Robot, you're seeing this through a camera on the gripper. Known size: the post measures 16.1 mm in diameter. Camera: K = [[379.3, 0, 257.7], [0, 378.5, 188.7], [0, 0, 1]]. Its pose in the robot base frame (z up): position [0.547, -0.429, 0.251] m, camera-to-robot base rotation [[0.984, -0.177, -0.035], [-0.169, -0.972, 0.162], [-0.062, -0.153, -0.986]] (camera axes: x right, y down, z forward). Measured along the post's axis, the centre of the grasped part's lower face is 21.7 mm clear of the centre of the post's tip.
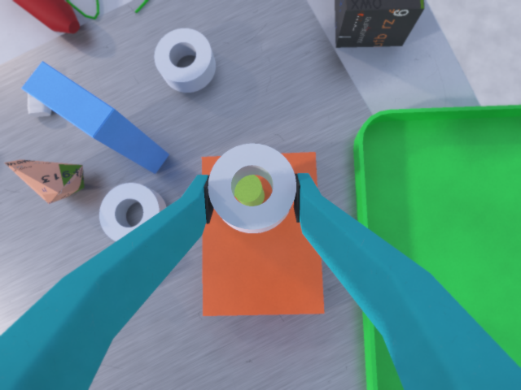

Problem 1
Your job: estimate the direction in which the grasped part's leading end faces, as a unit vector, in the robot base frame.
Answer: [-0.05, -0.05, -1.00]
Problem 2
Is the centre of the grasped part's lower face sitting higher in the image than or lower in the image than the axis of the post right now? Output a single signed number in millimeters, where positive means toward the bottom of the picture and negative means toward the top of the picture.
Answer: 6.3
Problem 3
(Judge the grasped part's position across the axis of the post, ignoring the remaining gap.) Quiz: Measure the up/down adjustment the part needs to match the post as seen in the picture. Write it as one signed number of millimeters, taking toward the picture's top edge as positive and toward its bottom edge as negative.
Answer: +6.3 mm
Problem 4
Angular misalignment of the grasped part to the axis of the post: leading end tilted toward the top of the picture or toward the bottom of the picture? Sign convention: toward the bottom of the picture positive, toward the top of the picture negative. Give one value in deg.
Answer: 3
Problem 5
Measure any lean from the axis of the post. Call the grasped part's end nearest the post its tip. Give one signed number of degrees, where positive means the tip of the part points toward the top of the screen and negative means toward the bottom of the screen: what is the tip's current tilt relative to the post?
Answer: -3
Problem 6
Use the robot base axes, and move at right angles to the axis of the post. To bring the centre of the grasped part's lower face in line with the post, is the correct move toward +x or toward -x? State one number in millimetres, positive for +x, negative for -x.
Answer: -4.0
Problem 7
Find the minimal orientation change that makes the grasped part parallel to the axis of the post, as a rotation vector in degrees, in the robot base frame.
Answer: [3, -3, 0]
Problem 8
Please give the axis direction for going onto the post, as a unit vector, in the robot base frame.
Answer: [0.00, 0.00, -1.00]
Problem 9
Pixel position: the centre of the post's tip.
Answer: [246, 187]
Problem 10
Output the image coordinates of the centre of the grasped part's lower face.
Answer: [253, 193]
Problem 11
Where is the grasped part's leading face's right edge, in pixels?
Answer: [293, 193]
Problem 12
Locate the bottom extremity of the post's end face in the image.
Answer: [246, 202]
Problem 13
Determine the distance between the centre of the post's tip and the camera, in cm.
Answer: 20.6 cm
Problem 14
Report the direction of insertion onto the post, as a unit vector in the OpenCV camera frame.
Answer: [0.06, 0.15, 0.99]
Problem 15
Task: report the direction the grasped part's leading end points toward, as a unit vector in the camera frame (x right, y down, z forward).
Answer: [0.02, 0.21, 0.98]
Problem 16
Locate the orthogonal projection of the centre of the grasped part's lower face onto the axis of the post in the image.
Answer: [242, 180]
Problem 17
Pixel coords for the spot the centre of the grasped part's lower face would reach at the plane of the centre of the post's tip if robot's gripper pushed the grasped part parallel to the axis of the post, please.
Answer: [256, 199]
